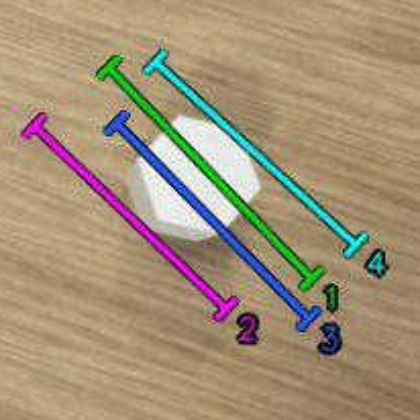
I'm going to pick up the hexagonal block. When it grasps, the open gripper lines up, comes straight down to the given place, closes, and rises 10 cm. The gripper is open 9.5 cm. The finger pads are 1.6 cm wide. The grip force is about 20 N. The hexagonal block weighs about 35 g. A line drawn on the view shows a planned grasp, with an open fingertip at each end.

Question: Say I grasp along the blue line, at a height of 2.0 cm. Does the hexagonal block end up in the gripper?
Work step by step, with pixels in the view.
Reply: Open fingertips: (116, 123) and (308, 318)
Way in: clear.
The fingers overlap it by 1.4 cm from their tips.
Width at the pads: 3.6 cm
Once gripped, the pads press on it head-on.
Weight: about 35 g
Center of mass: (188, 181), 0.5 cm horizontally from the middle of where it's gripped
The pads can hold that.
Answer: Yes
